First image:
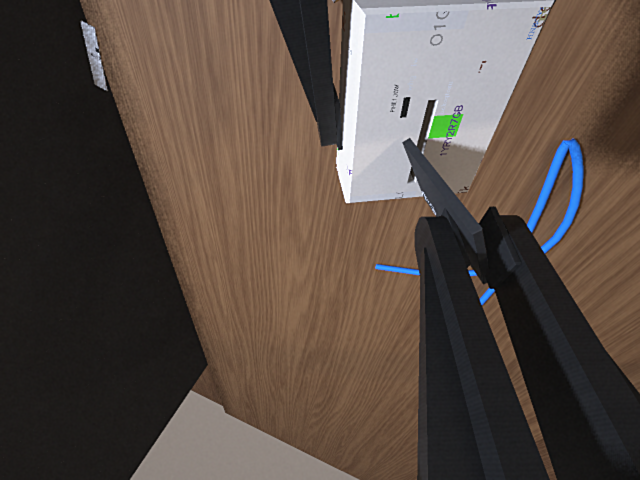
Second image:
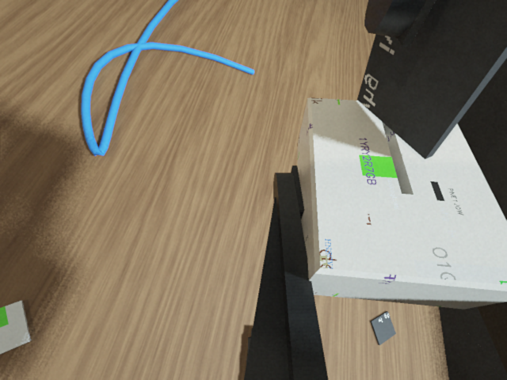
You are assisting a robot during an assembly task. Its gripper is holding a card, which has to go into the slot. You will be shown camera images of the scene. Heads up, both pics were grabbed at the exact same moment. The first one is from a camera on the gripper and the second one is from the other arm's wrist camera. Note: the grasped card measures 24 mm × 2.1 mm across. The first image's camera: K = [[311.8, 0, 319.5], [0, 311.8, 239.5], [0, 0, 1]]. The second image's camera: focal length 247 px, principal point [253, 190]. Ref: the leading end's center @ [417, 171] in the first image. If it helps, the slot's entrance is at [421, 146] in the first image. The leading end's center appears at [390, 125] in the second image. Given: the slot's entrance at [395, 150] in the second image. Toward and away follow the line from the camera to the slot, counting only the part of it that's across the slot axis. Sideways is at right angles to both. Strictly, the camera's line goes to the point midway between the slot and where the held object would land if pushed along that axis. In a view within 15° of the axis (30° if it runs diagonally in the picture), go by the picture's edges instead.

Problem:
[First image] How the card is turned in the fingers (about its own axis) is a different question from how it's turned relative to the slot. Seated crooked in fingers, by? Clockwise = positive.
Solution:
-29°
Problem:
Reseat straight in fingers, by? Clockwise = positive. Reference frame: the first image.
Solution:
+29°
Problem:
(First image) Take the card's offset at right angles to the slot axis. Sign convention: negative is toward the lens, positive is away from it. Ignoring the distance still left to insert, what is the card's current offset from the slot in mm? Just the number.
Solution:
6
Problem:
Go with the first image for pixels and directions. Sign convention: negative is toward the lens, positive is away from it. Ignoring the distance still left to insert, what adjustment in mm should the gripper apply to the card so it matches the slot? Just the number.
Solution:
-6
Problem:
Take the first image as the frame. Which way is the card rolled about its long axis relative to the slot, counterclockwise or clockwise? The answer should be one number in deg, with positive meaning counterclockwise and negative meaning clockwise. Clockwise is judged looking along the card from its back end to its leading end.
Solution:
29
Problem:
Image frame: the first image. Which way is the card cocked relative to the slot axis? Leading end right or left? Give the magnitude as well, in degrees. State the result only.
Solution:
Left, 5 deg
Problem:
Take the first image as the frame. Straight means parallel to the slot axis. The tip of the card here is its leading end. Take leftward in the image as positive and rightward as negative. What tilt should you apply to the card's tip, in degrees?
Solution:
-5°
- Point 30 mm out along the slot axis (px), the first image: [471, 229]
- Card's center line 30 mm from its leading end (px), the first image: [478, 253]
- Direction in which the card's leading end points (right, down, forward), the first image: [-0.23, -0.73, 0.64]
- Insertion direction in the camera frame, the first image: [-0.12, -0.75, 0.65]
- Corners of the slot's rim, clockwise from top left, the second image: [380, 115], [389, 115], [413, 194], [401, 193]
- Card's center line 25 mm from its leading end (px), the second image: [445, 8]
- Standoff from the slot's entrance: 1 mm
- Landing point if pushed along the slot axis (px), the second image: [388, 129]
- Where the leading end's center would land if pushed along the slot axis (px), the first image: [415, 168]
